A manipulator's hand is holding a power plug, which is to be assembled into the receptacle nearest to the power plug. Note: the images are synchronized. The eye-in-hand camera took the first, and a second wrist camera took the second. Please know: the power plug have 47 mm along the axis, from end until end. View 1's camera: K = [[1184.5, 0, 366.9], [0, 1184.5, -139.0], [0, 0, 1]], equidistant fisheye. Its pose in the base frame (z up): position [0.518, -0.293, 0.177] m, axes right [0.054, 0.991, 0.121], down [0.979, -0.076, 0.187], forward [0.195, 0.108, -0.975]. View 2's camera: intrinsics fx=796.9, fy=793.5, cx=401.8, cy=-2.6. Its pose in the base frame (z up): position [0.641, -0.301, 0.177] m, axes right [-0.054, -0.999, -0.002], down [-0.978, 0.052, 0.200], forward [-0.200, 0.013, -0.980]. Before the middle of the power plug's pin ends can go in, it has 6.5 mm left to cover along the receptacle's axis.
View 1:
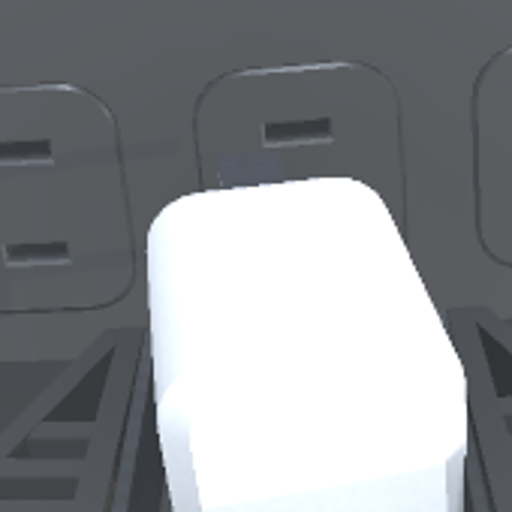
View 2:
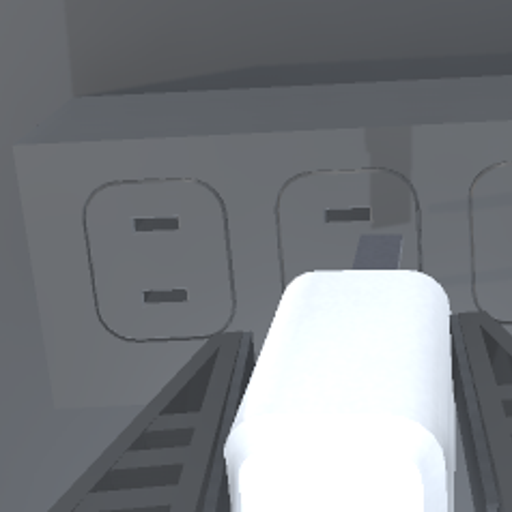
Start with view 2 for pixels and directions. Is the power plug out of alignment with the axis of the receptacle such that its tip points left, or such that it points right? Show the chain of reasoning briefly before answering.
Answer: Tip at (384, 276)
30 mm back along its center line: (359, 418)
If it were straight, that would be at (378, 417)
The difference has a component of 18.9 px left
At about 8.72 px/mm, that's 18.9 / 8.72 = 2.2 mm
Its tail end leans asin(2.2 / 30) = 4° that way, so its tip points right
Answer: right
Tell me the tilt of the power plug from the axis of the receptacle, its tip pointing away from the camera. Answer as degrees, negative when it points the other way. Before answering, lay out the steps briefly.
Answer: Tip at (384, 276)
30 mm back along its center line: (359, 418)
If it were straight, that would be at (378, 417)
The difference has a component of 3.0 px away from the camera
At about 7.59 px/mm, that's 3.0 / 7.59 = 0.4 mm
Its tail end leans asin(0.4 / 30) = 1° that way, so its tip points toward the camera
Answer: -1
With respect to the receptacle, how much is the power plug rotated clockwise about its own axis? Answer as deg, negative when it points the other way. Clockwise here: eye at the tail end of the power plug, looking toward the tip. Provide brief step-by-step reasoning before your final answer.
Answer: Across its tip, its midline runs from (363, 276) to (405, 276)
Matched to the receptacle, that would run from (363, 276) to (405, 276)
So it's rolled about 0°
Answer: 0
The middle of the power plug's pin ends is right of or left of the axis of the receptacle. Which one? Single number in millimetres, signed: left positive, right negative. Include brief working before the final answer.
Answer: Tip at (384, 276), receptacle at (350, 252)
Gap along the axis ≈ 6.5 mm
Pushed straight in, it lands at (385, 254)
Its miss has a component of 35.2 px right
Scale that way ≈ 6.27 px/mm
Offset = 35.2 / 6.27 = 5.6 mm
Answer: -5.6
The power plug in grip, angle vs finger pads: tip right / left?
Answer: right
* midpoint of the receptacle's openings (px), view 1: (302, 184)
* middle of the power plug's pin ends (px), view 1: (252, 212)
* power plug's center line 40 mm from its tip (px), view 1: (310, 449)
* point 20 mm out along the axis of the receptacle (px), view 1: (317, 277)
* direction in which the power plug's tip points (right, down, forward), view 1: [-0.19, -0.18, 0.96]
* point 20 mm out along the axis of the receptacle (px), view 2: (340, 328)
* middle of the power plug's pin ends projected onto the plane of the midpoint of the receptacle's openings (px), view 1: (250, 185)
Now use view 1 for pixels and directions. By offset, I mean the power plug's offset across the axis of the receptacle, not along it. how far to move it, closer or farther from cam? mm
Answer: farther, 0.6 mm
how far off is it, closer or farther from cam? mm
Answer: closer, 0.6 mm
